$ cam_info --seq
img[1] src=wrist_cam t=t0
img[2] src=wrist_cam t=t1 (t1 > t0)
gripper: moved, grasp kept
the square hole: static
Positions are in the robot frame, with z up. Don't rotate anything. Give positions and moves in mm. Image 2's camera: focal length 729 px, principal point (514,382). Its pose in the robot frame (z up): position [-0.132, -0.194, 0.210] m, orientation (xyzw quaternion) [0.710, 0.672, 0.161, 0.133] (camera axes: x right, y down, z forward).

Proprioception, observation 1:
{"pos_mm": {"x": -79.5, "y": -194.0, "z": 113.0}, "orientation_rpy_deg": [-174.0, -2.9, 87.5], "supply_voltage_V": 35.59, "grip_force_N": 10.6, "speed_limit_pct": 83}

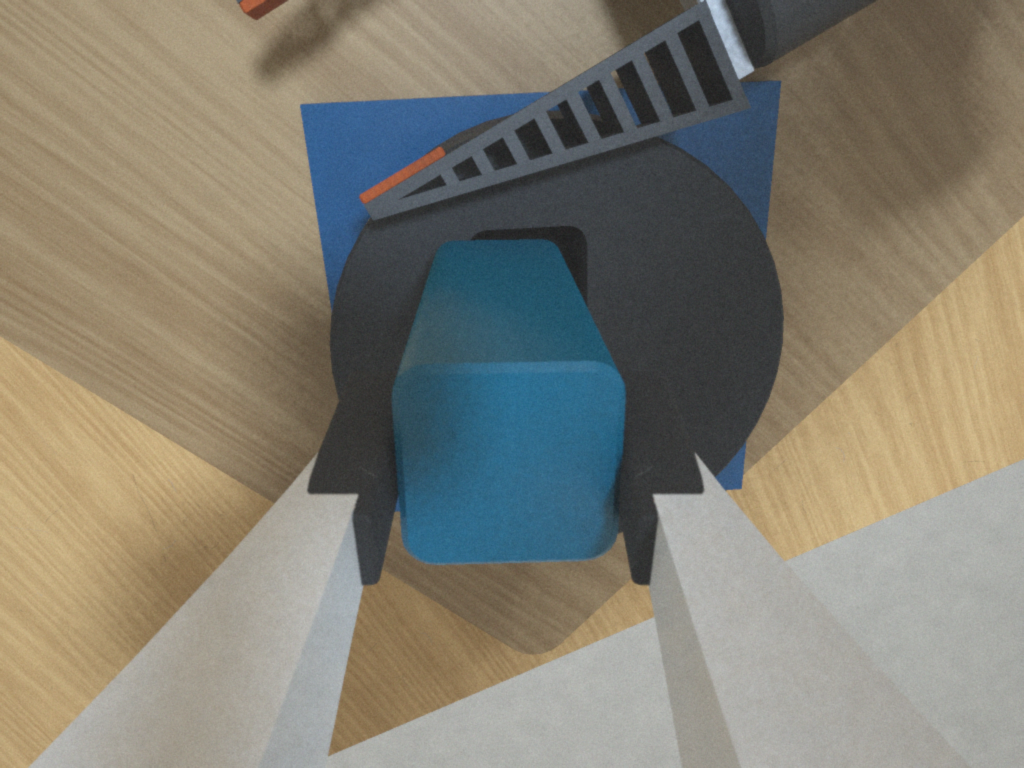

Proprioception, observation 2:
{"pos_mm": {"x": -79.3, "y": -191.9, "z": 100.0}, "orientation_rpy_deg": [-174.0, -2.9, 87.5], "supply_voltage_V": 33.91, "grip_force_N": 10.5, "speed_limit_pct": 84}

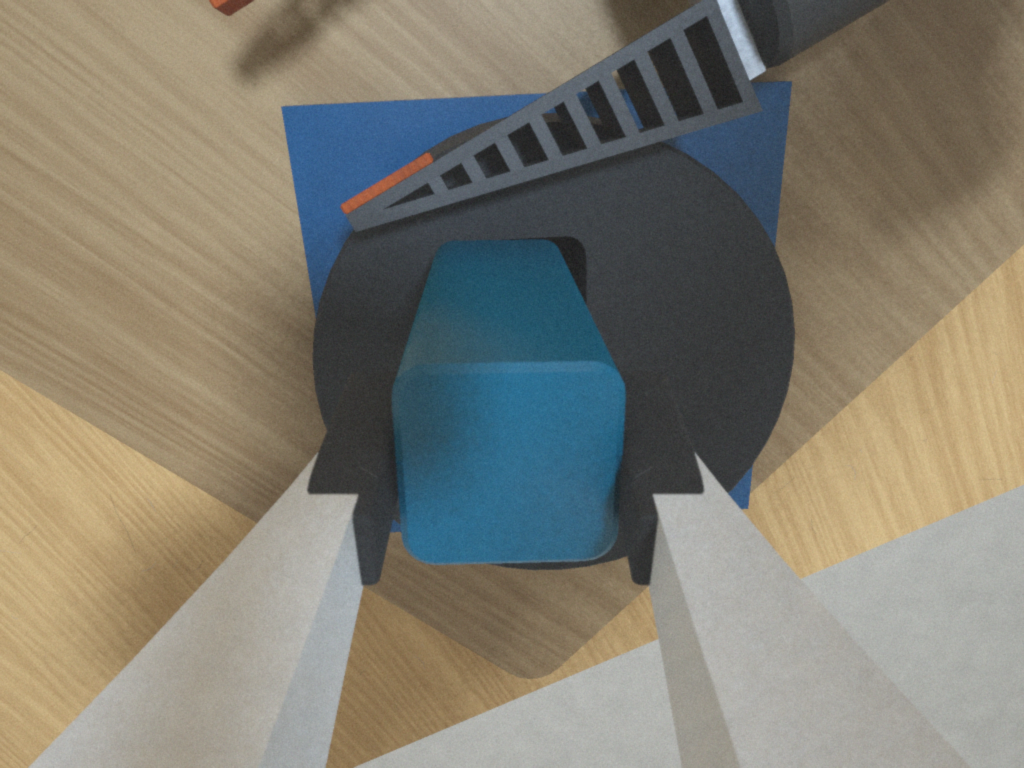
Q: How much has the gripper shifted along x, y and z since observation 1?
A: {"x": 0.2, "y": 2.1, "z": -13.0}

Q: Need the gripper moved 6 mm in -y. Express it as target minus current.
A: {"x": 0.0, "y": -6.0, "z": 0.0}
